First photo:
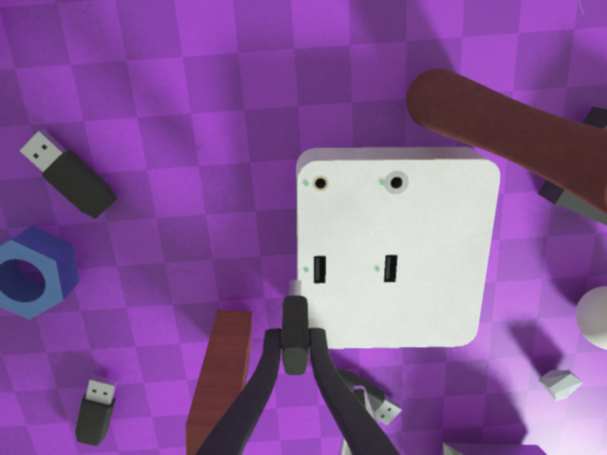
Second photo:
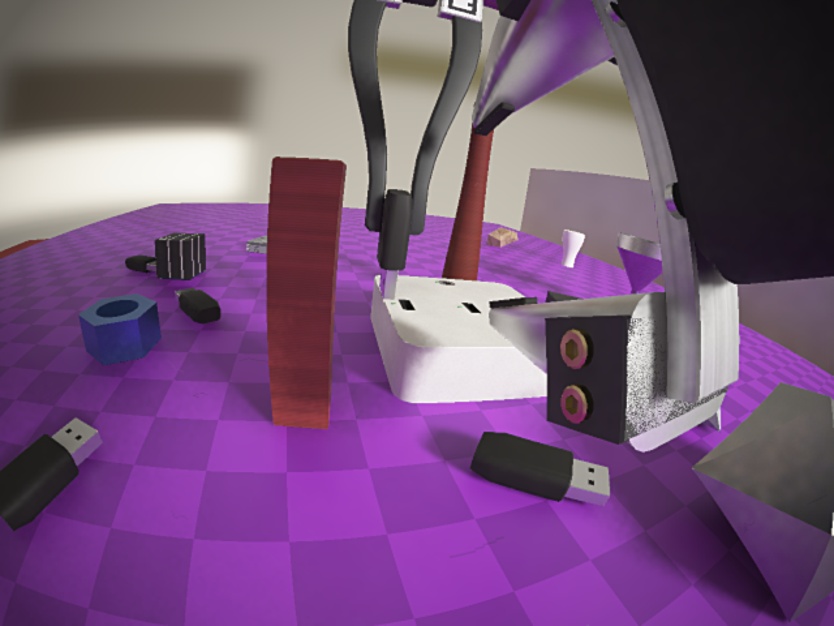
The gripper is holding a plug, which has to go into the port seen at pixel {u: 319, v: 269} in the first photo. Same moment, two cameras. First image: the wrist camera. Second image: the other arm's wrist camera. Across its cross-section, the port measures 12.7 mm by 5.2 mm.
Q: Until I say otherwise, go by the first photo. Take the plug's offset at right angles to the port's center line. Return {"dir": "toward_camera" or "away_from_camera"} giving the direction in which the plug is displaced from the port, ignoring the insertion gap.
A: {"dir": "away_from_camera"}
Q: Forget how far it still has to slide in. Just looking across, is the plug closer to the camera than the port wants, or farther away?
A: farther away
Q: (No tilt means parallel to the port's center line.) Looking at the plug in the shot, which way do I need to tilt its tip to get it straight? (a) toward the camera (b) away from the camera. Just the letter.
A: b
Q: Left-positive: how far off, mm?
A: 10.3 mm
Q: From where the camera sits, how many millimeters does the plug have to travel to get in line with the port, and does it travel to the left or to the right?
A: 10.3 mm, to the right
